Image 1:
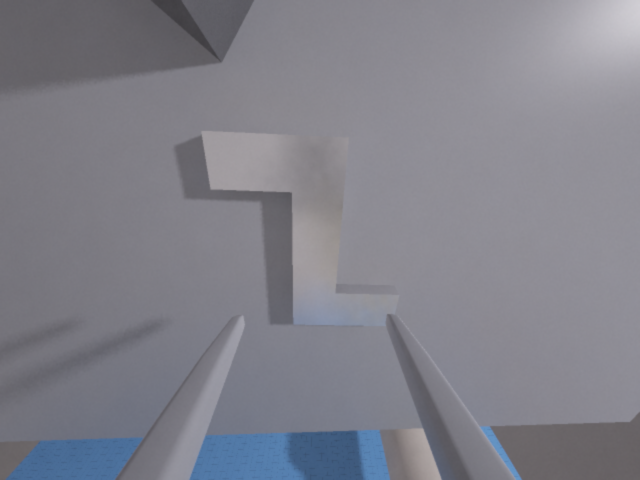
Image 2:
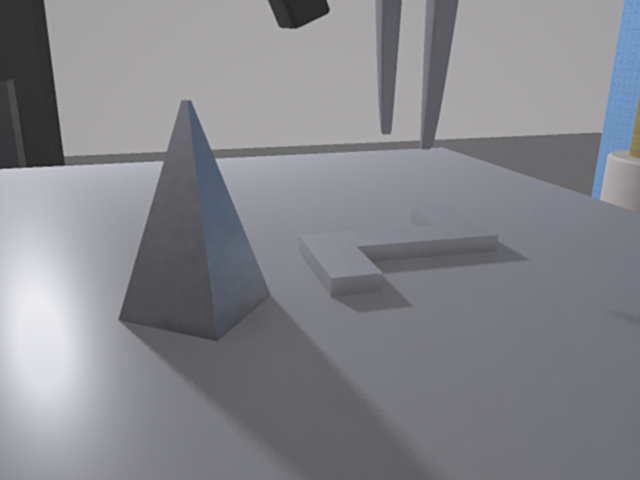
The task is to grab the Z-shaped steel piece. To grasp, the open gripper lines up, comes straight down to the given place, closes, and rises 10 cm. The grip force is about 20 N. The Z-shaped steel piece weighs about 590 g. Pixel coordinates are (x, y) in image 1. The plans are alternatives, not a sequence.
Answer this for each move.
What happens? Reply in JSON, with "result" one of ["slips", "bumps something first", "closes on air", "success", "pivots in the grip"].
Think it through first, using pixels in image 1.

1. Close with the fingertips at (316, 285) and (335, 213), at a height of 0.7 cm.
Way in: a finger hits the Z-shaped steel piece at (332, 214).
Answer: {"result": "bumps something first"}

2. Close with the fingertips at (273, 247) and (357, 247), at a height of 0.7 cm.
Way in: clear.
The fingers overlap it by 0.4 cm from their tips.
Width at the pads: 2.9 cm
Once gripped, the pads press on it head-on.
Weight: about 590 g
Center of mass: (315, 244), 0.2 cm horizontally from the middle of where it's gripped
The pads can hold that.
Answer: {"result": "success"}
